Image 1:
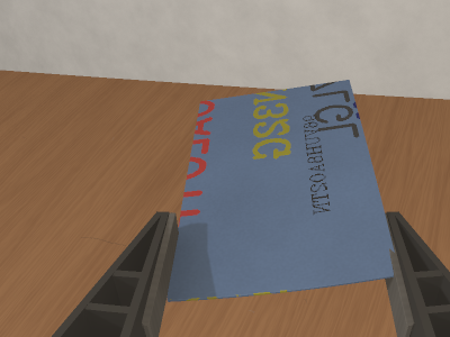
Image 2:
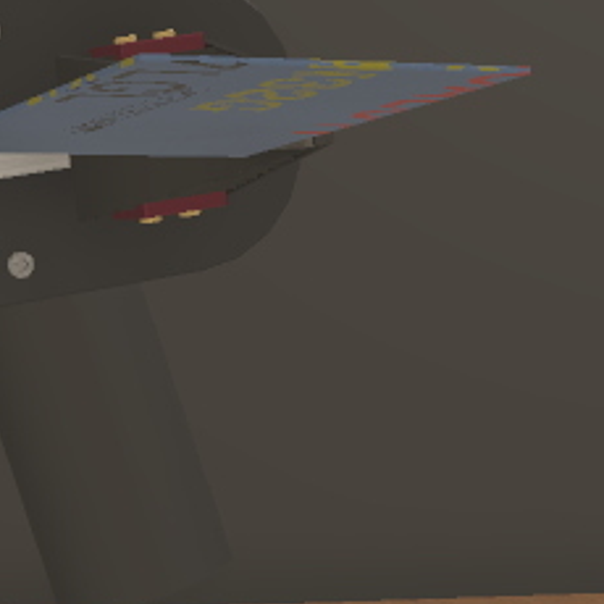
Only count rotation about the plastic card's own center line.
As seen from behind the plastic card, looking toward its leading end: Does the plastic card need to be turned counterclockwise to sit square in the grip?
no

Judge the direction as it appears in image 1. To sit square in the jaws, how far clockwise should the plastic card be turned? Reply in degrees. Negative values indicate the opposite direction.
9.0

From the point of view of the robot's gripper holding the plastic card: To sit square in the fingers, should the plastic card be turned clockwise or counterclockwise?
clockwise

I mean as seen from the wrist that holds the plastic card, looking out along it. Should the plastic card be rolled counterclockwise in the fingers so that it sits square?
no
